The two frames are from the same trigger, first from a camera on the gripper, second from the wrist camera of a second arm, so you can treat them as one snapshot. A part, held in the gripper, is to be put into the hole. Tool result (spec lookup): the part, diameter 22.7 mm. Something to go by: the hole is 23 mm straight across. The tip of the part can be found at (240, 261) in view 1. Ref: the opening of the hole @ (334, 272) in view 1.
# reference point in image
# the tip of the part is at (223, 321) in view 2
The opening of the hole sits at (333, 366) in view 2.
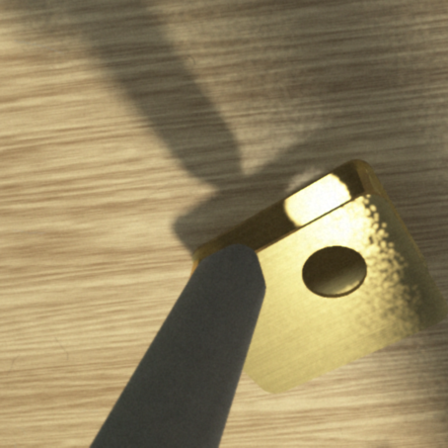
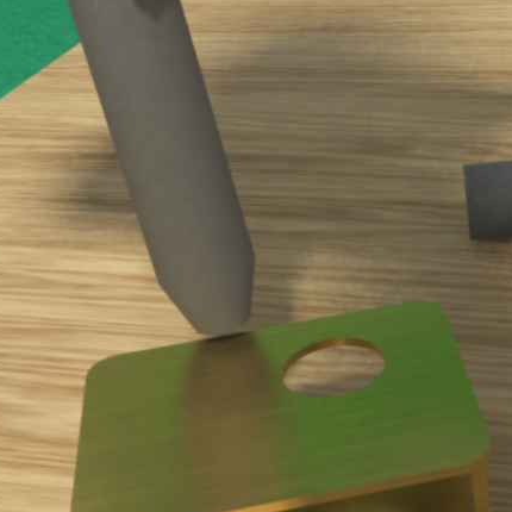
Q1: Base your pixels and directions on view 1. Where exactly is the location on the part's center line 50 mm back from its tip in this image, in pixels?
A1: (189, 375)

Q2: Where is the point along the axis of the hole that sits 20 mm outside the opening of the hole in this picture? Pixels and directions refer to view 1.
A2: (341, 312)

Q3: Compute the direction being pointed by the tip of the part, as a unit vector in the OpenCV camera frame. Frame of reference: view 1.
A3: [0.12, -0.44, 0.89]

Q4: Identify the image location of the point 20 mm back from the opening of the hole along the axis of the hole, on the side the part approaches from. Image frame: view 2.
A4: (320, 288)

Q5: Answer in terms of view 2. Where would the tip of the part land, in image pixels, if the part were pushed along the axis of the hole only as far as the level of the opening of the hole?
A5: (225, 330)

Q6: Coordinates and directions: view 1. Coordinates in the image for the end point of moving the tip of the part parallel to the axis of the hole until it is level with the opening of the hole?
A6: (240, 256)

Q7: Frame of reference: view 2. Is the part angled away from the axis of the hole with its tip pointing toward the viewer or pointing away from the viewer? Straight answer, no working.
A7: toward

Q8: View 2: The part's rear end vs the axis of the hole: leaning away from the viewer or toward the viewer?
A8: away

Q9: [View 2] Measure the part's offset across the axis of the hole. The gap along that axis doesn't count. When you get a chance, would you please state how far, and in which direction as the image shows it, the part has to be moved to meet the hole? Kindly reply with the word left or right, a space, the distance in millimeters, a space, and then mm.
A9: right 22 mm

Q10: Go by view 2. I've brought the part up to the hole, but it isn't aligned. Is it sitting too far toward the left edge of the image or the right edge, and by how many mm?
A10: The left edge, 22 mm

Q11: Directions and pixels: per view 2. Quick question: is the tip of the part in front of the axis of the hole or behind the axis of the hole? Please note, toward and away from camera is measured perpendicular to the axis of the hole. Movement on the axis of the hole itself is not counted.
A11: behind

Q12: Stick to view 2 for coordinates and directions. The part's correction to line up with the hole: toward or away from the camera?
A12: Toward
